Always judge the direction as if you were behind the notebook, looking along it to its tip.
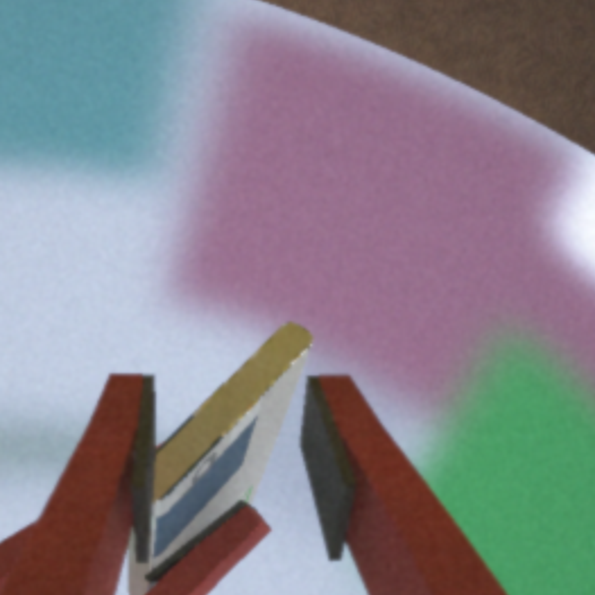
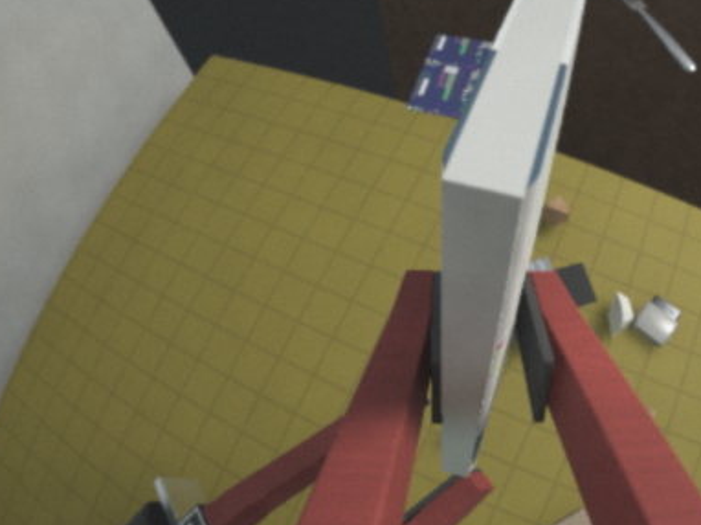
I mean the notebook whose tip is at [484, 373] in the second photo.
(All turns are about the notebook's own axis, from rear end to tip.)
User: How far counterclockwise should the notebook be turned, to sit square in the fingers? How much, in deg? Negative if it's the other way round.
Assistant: +17
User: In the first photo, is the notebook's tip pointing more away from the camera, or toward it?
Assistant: Toward
